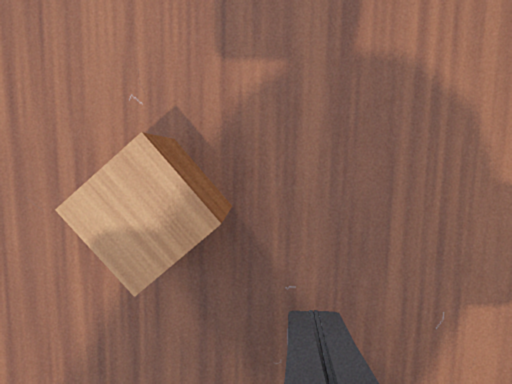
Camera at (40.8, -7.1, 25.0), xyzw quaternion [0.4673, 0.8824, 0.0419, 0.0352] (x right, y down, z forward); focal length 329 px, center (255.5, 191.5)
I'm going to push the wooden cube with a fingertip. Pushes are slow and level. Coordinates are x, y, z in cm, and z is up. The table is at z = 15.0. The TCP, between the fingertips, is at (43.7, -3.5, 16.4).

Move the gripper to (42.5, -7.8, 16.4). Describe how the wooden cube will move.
It slides, and turns counterclockwise by about 25° (seen from above).
